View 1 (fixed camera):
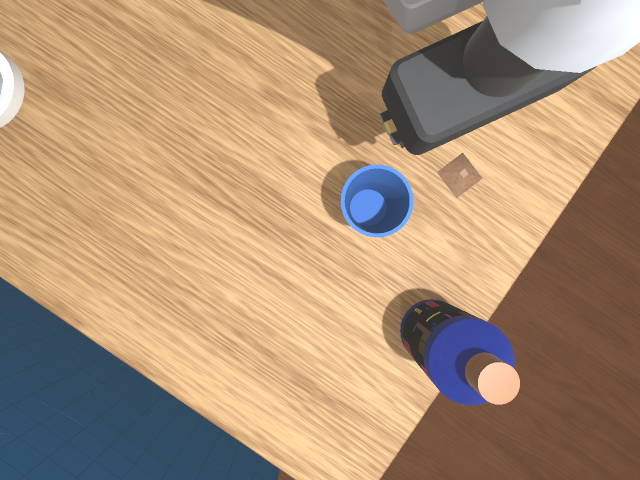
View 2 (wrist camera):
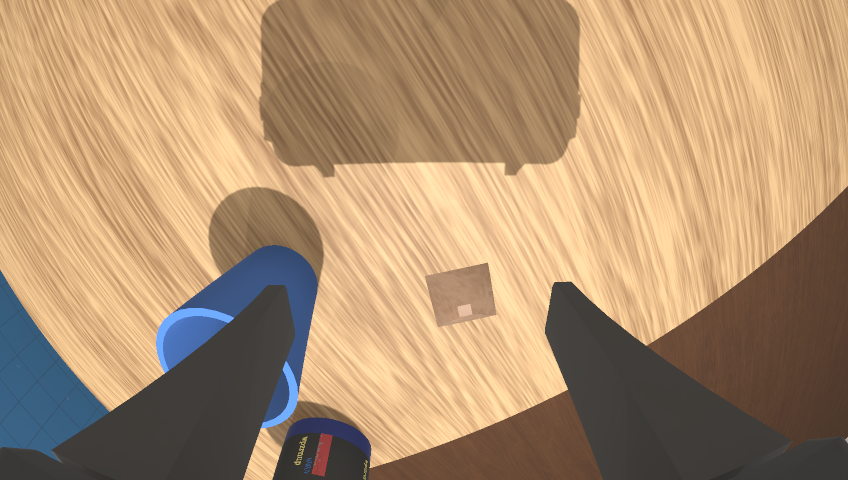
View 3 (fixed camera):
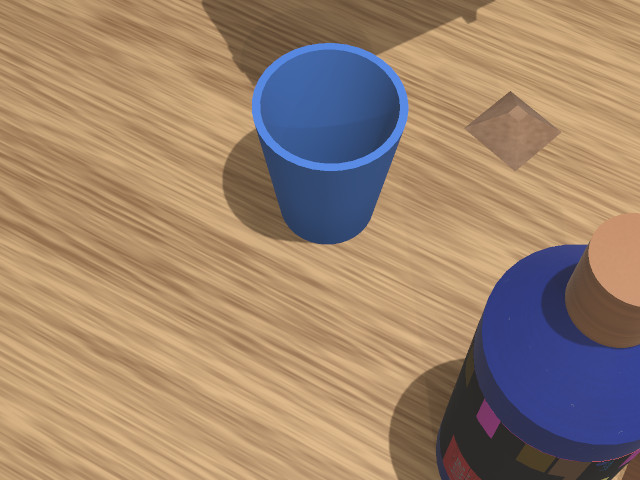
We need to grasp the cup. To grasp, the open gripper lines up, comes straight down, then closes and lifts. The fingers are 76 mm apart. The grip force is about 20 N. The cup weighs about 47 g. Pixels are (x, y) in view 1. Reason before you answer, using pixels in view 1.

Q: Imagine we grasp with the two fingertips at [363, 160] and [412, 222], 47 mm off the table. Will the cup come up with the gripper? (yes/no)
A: Way in: clear.
The fingers overlap it by 33 mm from their tips.
Width at the pads: 61 mm
Once gripped, the pads press on it about 20° from head-on.
Weight: about 47 g
Center of mass: [371, 204], 20 mm horizontally from the middle of where it's gripped
The pads can hold that.
Answer: yes
